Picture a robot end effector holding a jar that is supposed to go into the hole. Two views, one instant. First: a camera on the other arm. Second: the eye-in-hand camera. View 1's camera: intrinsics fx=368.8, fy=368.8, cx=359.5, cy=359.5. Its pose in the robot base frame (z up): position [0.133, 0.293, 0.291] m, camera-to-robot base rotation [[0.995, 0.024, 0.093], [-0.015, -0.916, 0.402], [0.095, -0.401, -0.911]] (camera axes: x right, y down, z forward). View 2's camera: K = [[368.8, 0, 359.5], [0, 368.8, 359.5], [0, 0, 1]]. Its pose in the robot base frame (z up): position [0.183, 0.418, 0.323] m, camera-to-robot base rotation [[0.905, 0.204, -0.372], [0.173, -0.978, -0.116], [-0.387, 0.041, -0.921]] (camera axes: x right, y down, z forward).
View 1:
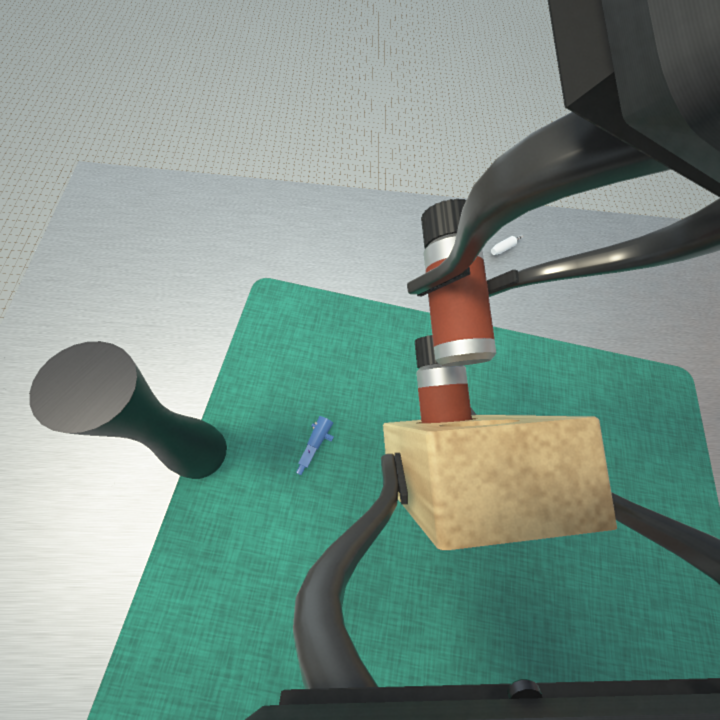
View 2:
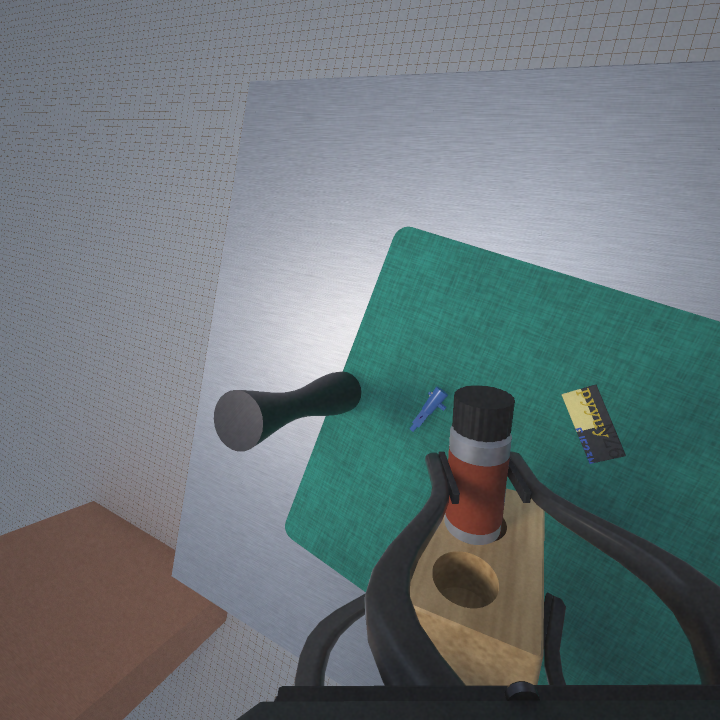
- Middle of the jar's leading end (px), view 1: (465, 362)
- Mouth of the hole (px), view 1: (478, 423)
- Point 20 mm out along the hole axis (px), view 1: (470, 363)
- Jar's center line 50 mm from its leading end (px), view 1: (449, 230)
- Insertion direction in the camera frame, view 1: [0.08, 0.99, -0.13]
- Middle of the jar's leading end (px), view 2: (471, 527)
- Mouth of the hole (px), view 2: (464, 577)
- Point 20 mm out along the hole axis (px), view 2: (468, 538)
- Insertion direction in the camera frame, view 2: [0.02, 0.95, 0.32]
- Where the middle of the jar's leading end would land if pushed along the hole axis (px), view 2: (467, 568)
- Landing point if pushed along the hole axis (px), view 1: (473, 422)
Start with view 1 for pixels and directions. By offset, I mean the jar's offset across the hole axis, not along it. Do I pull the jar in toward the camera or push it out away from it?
Pull it in toward the camera, 4.4 mm.
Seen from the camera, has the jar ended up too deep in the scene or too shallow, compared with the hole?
Too deep
